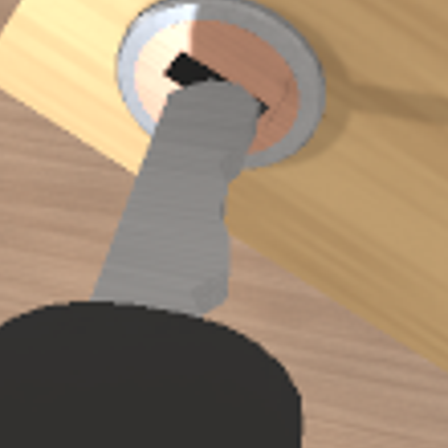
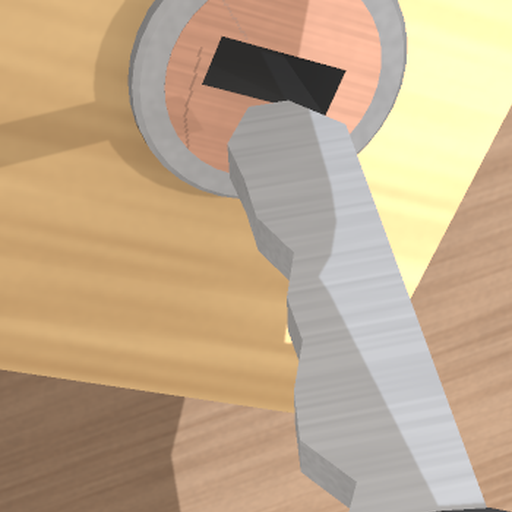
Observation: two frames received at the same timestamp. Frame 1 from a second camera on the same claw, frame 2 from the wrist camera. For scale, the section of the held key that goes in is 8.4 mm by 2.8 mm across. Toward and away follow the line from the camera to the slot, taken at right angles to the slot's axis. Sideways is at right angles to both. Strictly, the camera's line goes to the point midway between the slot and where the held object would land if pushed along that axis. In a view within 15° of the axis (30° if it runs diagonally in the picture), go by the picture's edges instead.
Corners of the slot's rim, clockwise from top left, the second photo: (221, 35), (346, 70), (325, 116), (201, 84)
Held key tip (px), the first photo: (223, 96)
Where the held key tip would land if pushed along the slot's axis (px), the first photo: (231, 79)
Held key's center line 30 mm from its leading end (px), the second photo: (392, 502)
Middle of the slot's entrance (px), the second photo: (274, 77)
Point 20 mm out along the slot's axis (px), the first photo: (146, 247)
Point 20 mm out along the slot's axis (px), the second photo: (387, 246)

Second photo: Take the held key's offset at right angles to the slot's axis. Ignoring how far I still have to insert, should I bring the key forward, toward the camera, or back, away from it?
I should bring it forward.

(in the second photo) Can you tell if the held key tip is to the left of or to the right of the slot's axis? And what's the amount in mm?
Left, 1.8 mm

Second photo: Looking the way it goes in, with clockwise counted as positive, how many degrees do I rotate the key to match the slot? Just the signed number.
+28.4

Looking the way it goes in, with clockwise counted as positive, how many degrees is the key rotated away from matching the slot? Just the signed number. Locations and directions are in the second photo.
-28.4
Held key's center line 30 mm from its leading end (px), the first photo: (159, 310)

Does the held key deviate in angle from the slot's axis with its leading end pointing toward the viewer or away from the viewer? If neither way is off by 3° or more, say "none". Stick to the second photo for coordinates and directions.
Toward

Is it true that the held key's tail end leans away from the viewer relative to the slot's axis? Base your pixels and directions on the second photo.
Yes
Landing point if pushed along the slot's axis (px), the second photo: (257, 102)
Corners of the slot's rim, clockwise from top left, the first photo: (181, 49), (270, 106), (249, 129), (162, 73)
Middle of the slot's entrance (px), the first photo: (215, 89)
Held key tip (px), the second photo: (269, 120)

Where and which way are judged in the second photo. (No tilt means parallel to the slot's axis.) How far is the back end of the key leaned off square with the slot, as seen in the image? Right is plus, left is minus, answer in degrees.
-9.8°

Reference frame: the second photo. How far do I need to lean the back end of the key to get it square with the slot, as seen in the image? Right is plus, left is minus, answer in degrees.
9.8°

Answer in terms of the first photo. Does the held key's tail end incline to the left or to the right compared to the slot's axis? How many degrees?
Right, 3.0°

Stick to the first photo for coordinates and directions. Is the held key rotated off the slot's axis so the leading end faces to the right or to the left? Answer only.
Left
